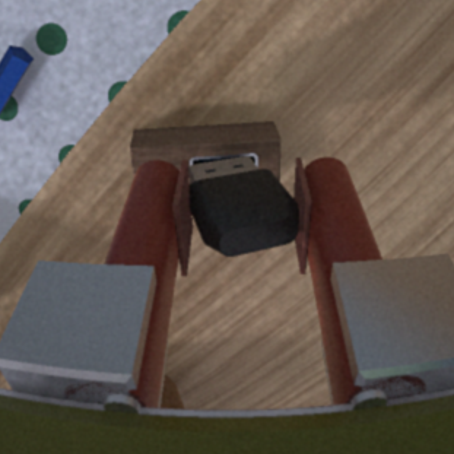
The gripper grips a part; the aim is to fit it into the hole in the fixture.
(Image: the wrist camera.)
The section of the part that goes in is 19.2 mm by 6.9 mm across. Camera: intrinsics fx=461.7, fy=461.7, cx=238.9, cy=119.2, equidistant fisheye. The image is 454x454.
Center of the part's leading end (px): (219, 170)
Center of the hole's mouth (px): (224, 168)
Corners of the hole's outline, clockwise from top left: (192, 159), (255, 155), (255, 176), (193, 180)
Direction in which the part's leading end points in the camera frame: [-0.30, -0.36, 0.88]
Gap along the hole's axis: 6.4 mm
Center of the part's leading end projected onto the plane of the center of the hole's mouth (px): (218, 160)
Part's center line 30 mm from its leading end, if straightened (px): (229, 230)
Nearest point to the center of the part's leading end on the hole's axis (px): (225, 178)
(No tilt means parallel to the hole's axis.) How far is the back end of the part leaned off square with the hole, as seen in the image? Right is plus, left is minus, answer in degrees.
11°
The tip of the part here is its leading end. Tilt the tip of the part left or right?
Right
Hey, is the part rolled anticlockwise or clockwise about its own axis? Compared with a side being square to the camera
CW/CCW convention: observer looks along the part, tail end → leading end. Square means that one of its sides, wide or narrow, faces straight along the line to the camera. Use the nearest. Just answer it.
Clockwise
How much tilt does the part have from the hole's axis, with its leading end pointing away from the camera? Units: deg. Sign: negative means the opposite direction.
0
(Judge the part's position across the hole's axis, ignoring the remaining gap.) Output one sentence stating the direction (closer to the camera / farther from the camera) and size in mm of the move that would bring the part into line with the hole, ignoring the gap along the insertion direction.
Move it 3.3 mm farther from the camera.
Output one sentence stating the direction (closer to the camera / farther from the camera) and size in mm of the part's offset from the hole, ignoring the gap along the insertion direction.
The part is 3.3 mm closer to the camera.
